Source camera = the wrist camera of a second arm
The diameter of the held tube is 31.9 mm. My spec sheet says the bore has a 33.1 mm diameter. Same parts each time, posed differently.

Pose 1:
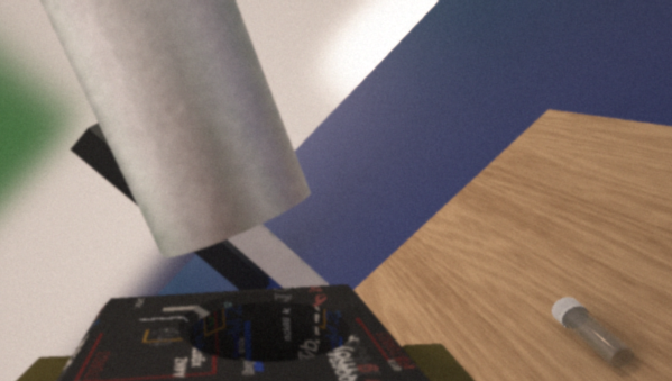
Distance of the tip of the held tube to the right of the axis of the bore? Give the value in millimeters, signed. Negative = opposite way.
-6.0
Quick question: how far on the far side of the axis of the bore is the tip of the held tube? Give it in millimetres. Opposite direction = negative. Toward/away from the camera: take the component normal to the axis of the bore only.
3.0
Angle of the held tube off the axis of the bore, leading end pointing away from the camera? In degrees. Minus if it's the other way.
-3
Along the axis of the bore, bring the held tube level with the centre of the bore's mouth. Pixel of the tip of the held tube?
(240, 316)

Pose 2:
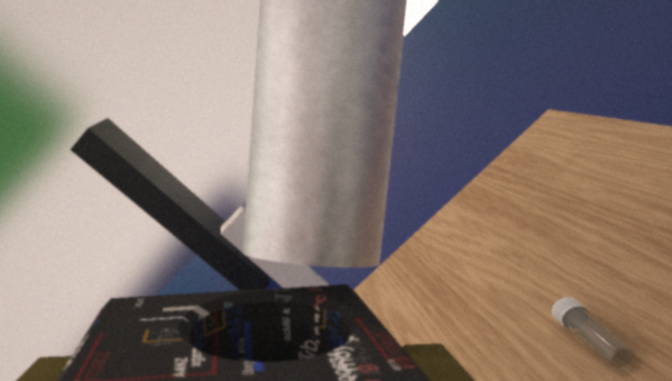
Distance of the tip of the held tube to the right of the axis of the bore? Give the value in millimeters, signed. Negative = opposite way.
9.3
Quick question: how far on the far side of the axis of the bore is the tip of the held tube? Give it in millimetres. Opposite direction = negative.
18.4
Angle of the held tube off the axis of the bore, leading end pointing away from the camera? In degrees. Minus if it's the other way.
-9
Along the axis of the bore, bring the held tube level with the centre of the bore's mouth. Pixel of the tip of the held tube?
(310, 290)

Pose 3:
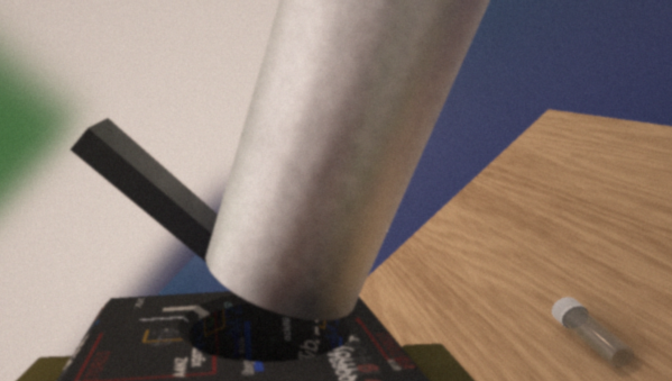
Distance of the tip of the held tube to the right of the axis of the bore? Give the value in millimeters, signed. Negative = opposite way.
2.8
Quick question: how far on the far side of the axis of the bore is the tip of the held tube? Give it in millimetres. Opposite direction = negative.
2.5
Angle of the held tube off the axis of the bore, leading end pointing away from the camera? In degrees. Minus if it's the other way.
8
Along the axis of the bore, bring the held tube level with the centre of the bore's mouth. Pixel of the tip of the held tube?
(282, 315)

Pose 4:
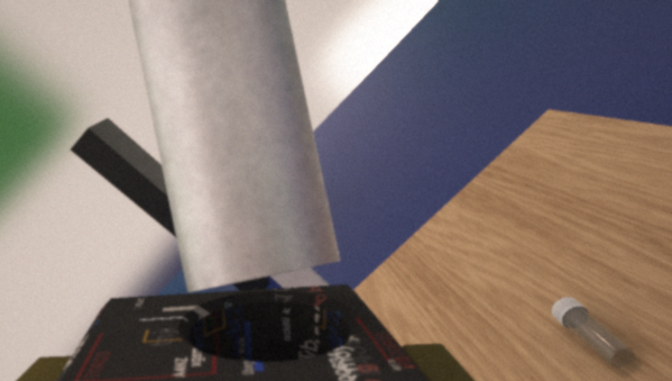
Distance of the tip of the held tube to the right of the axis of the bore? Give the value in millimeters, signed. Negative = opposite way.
-0.8
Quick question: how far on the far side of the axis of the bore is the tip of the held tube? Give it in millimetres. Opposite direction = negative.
3.1
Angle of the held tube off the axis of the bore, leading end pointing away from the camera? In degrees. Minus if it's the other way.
-17
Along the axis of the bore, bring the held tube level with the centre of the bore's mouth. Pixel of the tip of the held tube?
(265, 314)

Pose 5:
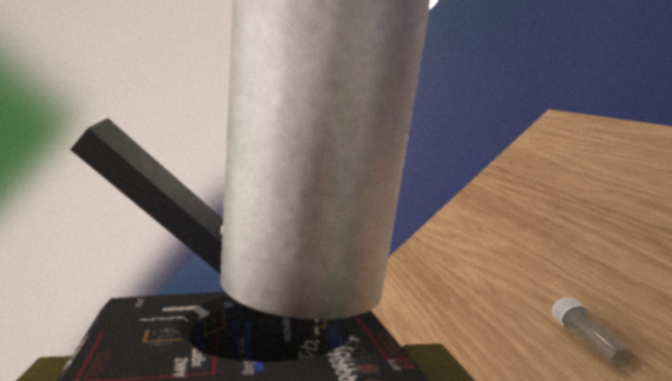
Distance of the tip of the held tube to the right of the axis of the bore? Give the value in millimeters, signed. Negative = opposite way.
6.6
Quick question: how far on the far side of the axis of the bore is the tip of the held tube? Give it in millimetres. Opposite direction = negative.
-0.5
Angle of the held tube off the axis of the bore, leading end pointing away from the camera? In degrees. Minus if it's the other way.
3
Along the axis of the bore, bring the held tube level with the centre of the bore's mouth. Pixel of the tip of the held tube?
(301, 320)

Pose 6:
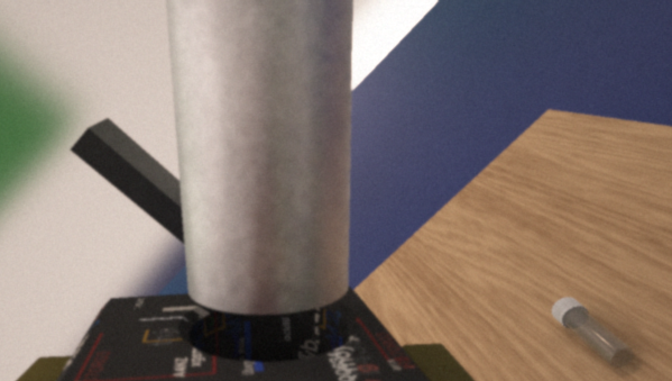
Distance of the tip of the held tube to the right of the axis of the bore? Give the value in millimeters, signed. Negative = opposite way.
0.0
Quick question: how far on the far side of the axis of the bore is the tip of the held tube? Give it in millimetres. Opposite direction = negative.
0.0
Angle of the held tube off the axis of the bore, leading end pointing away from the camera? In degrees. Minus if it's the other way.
0
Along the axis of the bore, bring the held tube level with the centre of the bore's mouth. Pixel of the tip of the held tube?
(269, 320)

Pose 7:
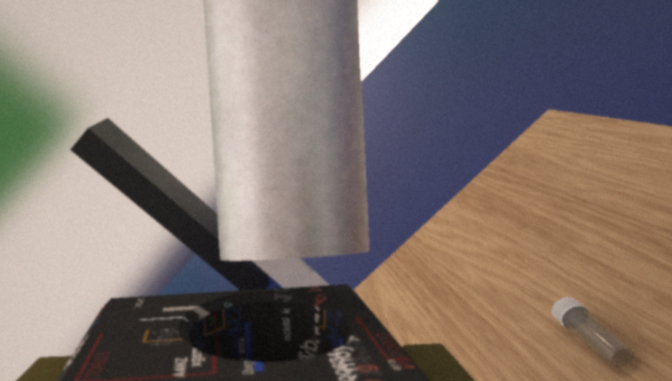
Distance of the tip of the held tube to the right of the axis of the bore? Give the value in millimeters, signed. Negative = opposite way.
5.6
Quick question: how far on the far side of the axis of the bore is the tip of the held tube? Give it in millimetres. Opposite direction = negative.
9.2
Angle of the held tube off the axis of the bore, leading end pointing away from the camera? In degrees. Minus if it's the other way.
-12
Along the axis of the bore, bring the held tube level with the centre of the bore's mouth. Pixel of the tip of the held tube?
(294, 304)

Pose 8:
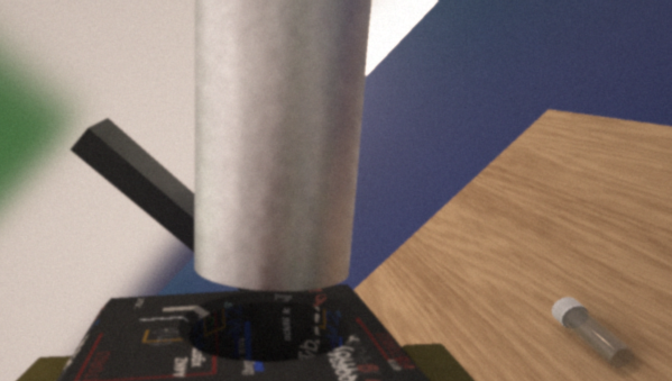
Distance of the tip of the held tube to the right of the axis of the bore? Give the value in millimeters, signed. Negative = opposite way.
0.8
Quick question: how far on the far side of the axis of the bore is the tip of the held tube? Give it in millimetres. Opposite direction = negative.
4.5
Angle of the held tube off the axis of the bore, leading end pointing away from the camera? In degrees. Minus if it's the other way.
-1
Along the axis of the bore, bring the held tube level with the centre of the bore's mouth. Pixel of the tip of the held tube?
(272, 312)
